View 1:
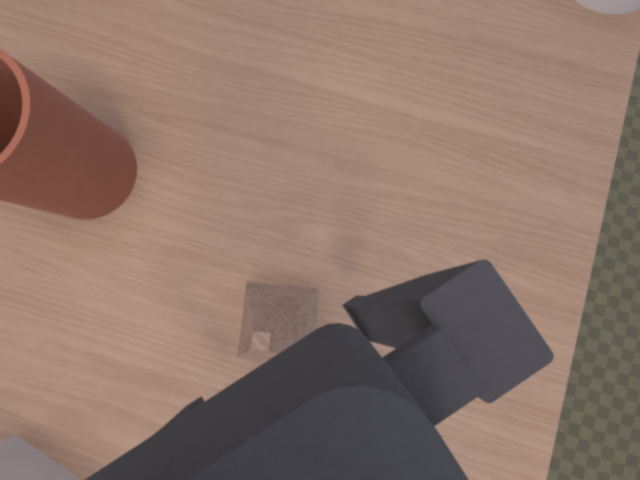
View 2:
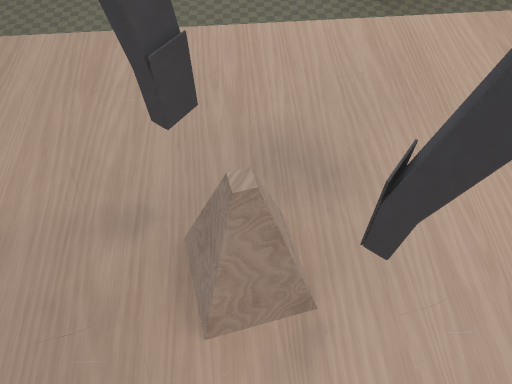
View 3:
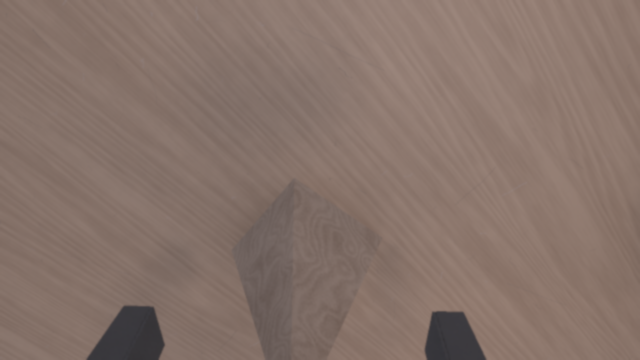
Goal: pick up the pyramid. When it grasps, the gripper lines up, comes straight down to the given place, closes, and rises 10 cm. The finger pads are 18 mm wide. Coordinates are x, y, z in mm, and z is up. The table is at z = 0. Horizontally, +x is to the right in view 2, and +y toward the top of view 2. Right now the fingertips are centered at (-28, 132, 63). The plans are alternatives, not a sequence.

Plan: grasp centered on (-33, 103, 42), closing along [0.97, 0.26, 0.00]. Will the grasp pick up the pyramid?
Yes.

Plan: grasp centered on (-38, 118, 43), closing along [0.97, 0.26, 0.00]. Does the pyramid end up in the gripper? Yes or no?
Yes

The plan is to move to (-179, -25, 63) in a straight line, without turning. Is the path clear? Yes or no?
No

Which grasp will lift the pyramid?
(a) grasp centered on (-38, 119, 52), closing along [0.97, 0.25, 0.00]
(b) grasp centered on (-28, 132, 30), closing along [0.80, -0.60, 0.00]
(a)

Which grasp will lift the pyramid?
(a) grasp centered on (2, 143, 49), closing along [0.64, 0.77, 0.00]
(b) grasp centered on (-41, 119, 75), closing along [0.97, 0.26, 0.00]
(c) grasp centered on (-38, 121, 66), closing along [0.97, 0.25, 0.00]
(c)

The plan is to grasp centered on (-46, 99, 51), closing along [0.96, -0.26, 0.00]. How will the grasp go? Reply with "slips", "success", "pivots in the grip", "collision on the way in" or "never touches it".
slips
